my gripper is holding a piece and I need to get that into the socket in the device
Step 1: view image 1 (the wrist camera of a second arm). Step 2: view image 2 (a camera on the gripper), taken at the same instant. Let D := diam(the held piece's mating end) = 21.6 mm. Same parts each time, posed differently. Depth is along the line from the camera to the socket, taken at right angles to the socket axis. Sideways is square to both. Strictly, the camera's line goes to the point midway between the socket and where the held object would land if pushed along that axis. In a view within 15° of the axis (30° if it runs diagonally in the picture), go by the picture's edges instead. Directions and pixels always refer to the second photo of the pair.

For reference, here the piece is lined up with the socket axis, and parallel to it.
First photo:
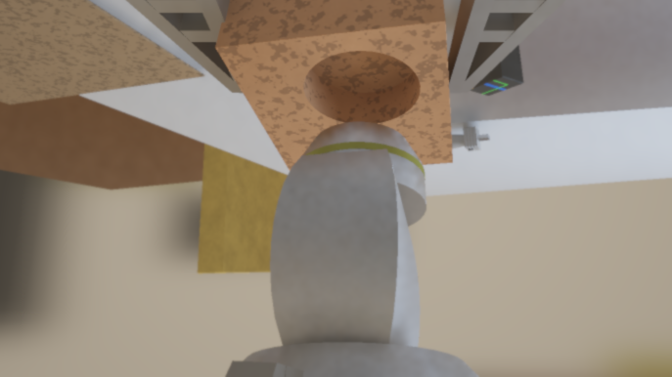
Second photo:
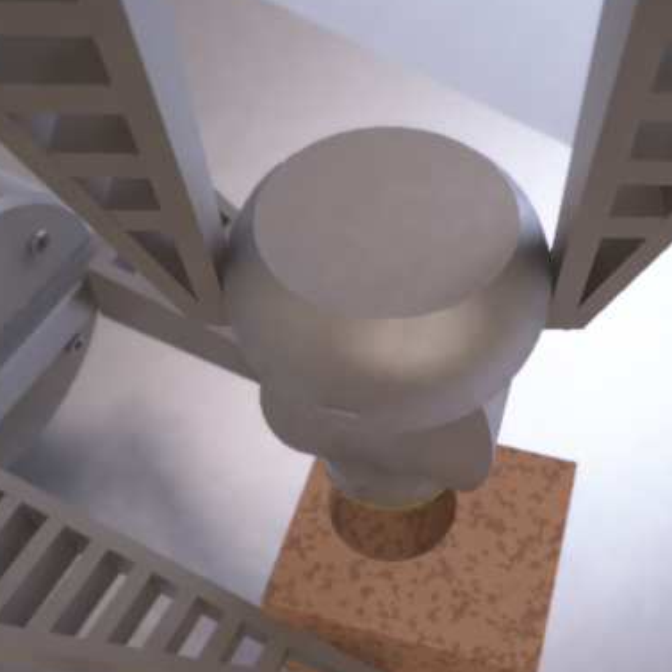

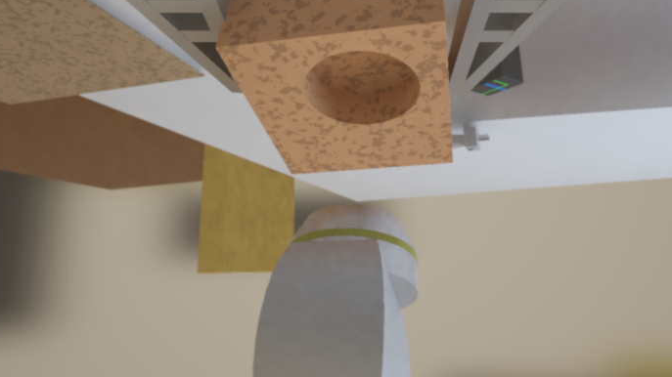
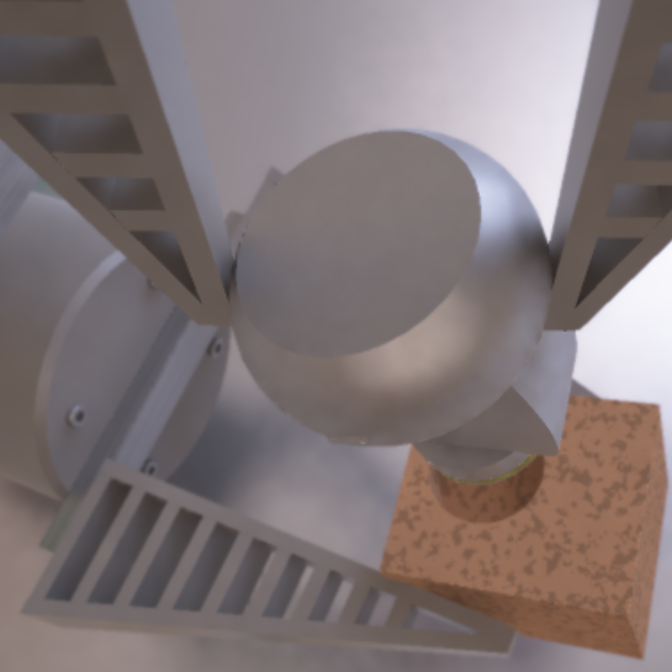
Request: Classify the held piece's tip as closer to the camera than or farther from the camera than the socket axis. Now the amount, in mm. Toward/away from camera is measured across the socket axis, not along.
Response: closer, 6 mm
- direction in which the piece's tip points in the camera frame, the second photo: [0.36, 0.41, 0.84]

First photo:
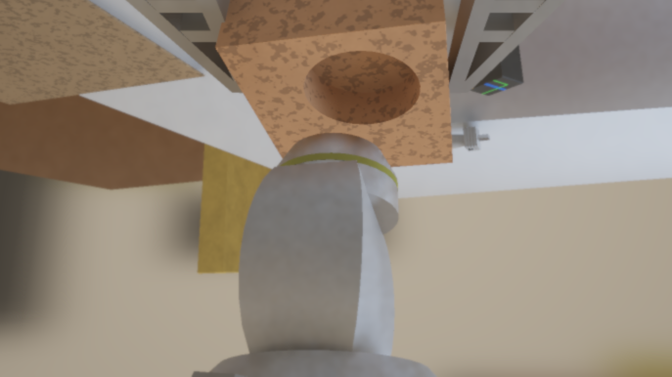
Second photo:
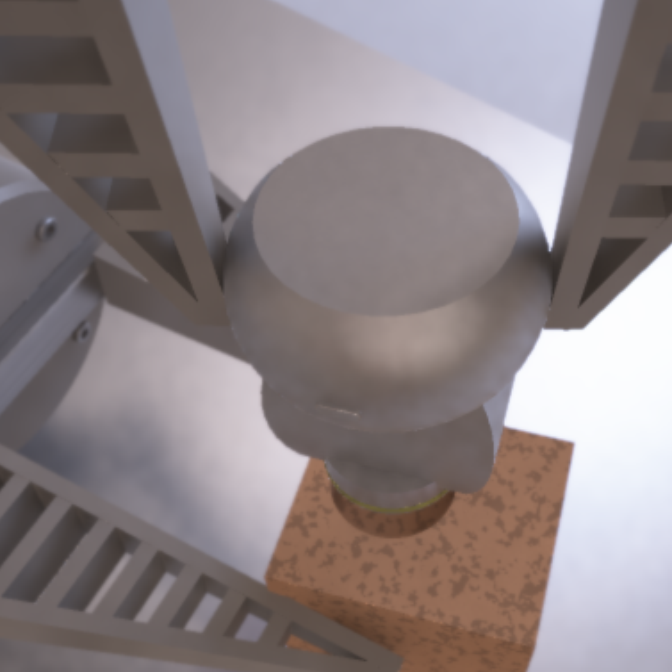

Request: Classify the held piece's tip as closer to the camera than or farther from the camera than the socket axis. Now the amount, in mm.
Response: closer, 5 mm
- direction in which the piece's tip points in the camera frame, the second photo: [0.01, 0.56, 0.83]
